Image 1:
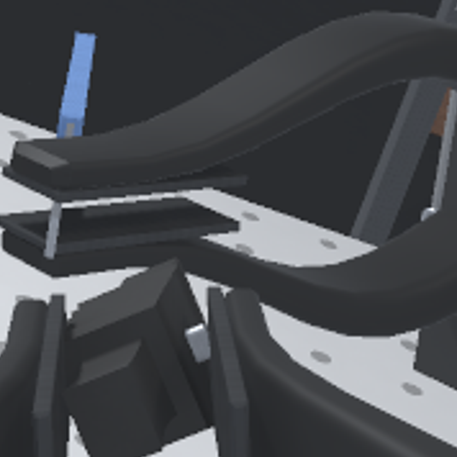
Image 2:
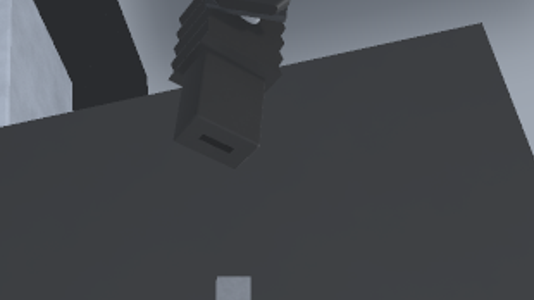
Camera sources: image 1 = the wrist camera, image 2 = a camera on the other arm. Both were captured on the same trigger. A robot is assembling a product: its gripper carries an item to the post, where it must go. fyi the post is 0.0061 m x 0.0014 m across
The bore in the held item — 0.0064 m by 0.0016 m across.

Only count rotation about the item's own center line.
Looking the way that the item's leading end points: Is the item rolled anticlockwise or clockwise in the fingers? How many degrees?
21 degrees anticlockwise
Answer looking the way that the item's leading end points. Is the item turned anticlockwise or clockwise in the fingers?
Anticlockwise
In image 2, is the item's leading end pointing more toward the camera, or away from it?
Toward
